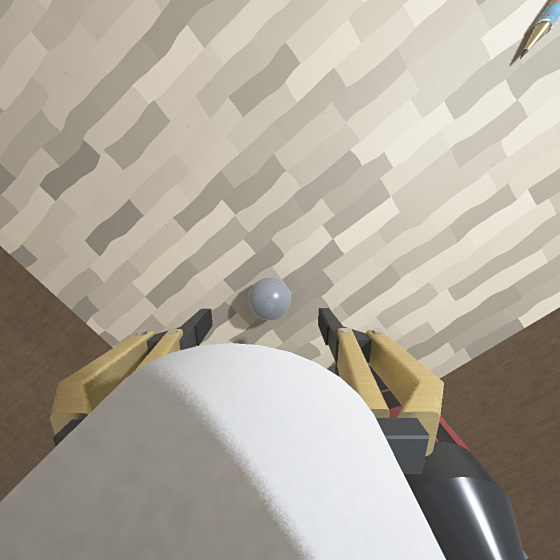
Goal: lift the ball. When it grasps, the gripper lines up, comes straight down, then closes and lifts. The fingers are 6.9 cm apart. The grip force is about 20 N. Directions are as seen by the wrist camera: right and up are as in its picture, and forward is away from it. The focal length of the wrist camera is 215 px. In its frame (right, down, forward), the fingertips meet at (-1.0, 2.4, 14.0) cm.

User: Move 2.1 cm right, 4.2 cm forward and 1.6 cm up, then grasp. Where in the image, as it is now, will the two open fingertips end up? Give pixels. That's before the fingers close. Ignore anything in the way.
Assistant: (252, 289) and (334, 288)

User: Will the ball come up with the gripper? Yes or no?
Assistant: No
